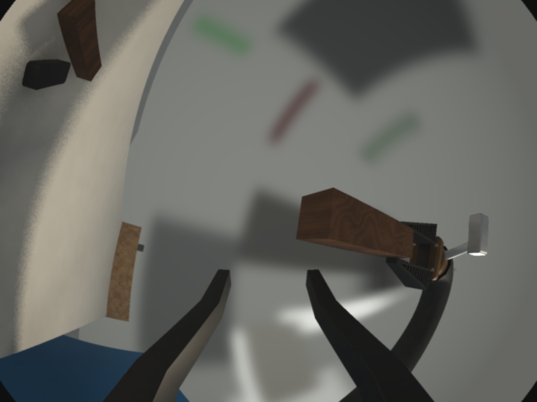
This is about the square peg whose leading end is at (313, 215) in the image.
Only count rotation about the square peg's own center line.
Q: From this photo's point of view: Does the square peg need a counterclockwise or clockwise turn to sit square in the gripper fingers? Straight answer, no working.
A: Clockwise
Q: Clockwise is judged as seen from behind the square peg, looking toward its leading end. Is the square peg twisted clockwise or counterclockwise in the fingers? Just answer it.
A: Clockwise
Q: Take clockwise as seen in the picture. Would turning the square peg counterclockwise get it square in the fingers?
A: No
